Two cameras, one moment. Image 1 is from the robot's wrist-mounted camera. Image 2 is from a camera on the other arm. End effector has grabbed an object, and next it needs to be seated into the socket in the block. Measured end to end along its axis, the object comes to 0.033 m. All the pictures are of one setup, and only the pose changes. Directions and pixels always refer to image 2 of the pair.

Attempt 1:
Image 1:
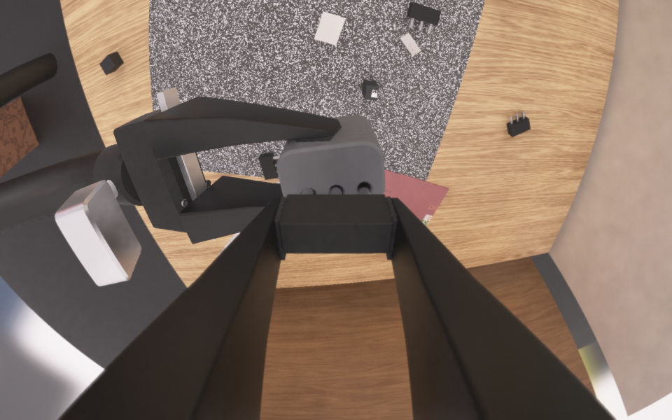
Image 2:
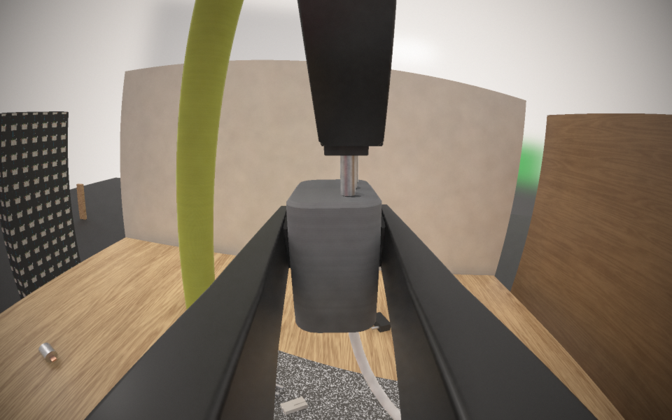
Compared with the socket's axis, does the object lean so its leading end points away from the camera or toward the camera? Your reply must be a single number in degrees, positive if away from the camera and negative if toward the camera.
0
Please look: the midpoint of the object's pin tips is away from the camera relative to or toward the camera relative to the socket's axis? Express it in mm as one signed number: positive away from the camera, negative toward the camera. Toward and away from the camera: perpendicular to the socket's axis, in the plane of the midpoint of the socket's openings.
-0.2
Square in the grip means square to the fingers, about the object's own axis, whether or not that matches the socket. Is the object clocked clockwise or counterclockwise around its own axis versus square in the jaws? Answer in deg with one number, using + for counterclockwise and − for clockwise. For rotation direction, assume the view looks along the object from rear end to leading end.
0
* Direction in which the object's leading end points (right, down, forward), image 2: [0.01, 0.97, 0.26]

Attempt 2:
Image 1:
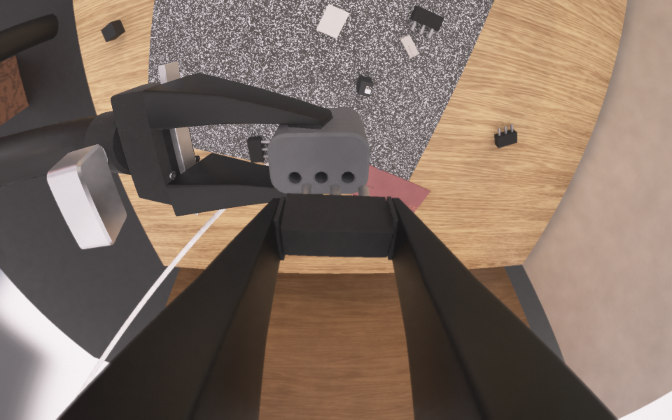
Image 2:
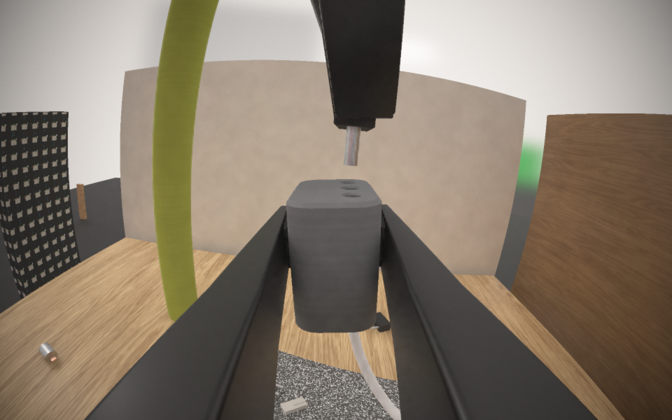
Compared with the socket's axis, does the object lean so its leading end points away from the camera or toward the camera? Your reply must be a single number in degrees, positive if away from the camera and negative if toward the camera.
-1
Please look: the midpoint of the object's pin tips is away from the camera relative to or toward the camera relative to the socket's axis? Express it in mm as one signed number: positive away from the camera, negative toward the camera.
+6.1
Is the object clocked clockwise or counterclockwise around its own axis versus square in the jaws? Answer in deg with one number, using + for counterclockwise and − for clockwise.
-3
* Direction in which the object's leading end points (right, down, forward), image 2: [-0.09, 0.97, 0.24]

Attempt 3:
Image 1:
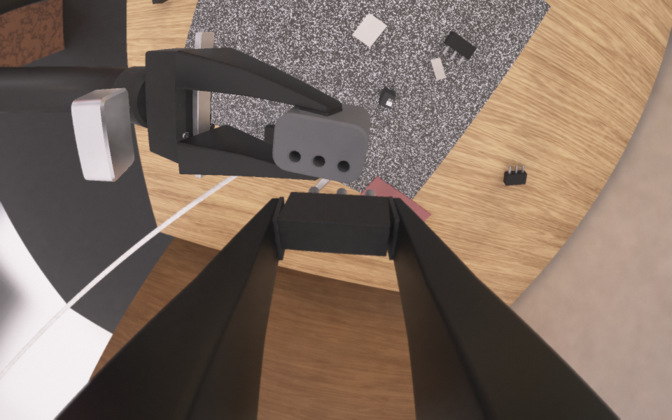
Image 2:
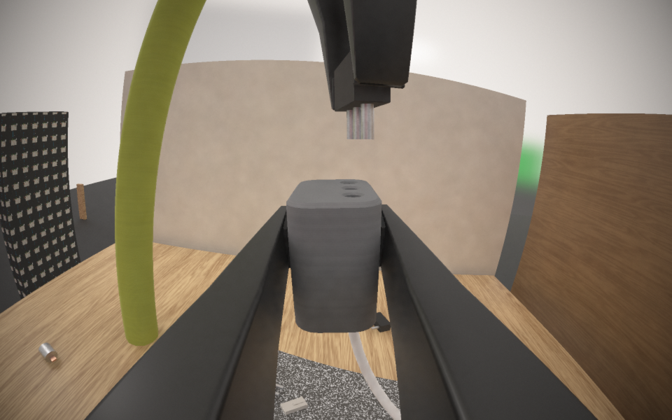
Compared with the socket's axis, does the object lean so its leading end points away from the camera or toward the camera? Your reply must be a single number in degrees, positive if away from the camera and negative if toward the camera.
-1
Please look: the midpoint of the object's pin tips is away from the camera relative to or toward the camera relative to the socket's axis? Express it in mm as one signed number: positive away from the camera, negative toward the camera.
+14.3
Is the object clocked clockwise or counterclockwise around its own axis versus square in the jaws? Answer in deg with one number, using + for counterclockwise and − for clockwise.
0
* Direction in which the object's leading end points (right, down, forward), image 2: [0.01, 0.97, 0.24]

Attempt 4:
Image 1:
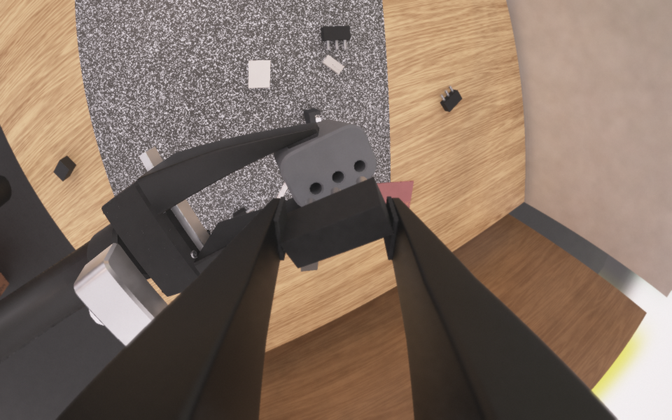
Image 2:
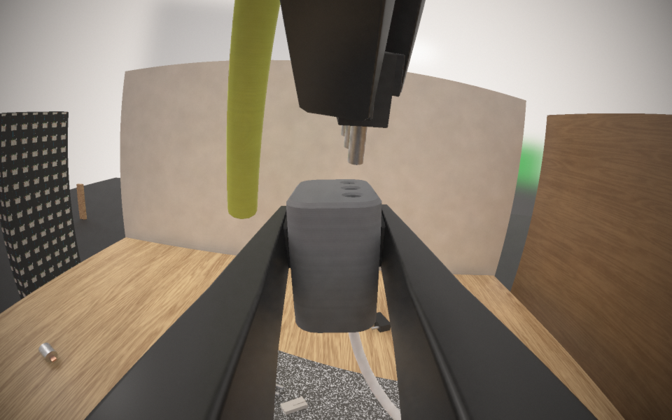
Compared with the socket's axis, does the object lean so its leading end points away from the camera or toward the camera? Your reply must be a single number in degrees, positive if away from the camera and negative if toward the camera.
+19
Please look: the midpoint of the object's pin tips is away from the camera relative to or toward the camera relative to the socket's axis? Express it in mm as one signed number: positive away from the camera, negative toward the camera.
-6.1
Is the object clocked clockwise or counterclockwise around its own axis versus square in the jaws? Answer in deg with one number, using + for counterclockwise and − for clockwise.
+25
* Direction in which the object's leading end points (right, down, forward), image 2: [-0.07, 0.83, 0.56]

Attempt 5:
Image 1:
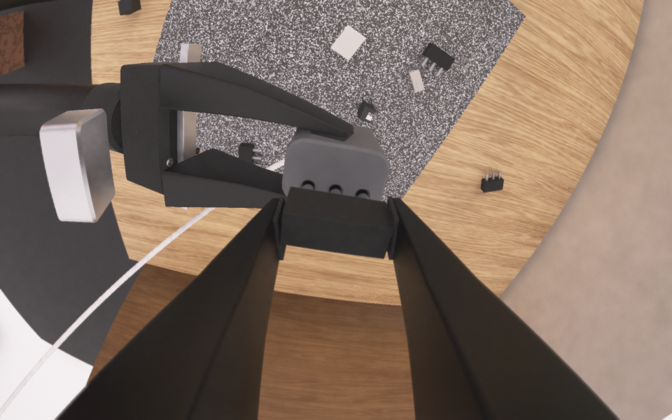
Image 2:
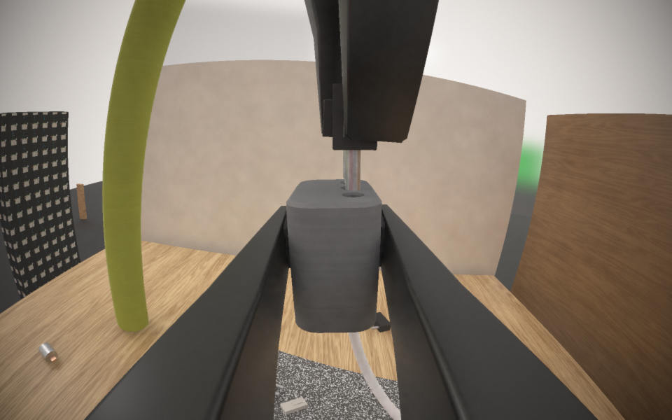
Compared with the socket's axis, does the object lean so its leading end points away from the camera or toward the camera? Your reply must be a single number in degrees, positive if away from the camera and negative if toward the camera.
0
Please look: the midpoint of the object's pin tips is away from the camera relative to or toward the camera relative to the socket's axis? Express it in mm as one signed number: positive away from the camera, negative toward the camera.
+0.1
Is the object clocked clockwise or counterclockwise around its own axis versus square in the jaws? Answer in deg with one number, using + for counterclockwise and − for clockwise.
-11
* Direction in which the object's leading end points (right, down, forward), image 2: [0.00, 0.96, 0.26]
